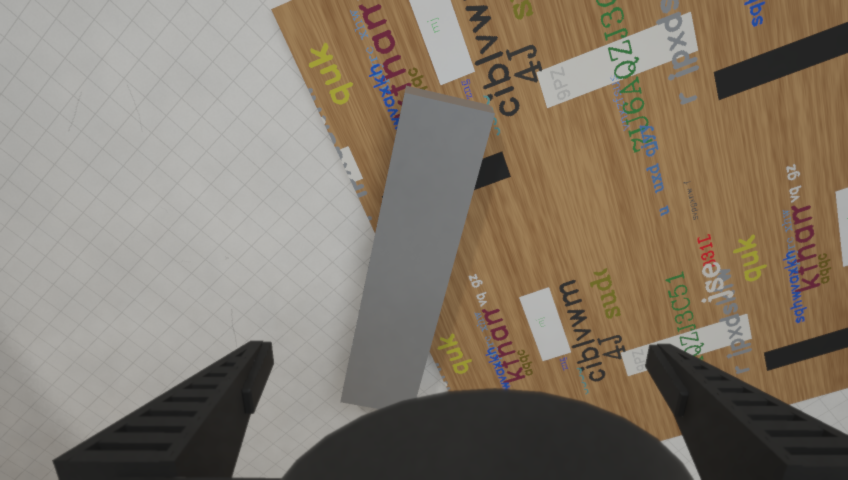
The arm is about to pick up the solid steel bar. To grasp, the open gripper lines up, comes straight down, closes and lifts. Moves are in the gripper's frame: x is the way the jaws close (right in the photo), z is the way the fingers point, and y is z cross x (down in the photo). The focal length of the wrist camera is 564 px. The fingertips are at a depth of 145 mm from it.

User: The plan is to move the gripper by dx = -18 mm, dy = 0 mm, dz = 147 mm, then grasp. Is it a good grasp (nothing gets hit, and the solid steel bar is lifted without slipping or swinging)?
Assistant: No.

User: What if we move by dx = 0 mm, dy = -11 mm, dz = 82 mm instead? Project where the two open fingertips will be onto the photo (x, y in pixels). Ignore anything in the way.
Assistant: [322, 202] and [574, 204]

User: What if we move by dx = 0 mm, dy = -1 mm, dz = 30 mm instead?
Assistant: [297, 290] and [611, 292]

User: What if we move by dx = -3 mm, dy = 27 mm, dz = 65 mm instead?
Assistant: [313, 311] and [564, 313]

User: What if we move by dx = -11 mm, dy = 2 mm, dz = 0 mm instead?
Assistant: [233, 358] and [603, 361]

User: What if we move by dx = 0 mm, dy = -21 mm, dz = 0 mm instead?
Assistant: [264, 279] and [660, 282]

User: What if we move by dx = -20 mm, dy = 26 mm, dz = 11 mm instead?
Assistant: [223, 405] and [550, 408]
